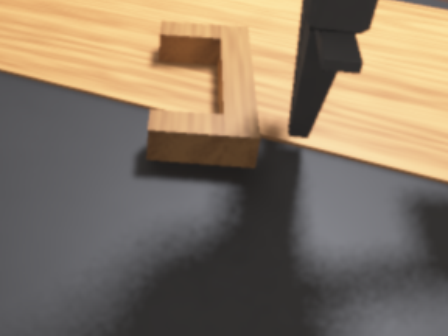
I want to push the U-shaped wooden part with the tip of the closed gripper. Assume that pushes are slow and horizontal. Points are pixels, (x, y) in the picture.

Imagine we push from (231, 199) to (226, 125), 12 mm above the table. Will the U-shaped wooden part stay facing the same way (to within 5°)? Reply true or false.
true
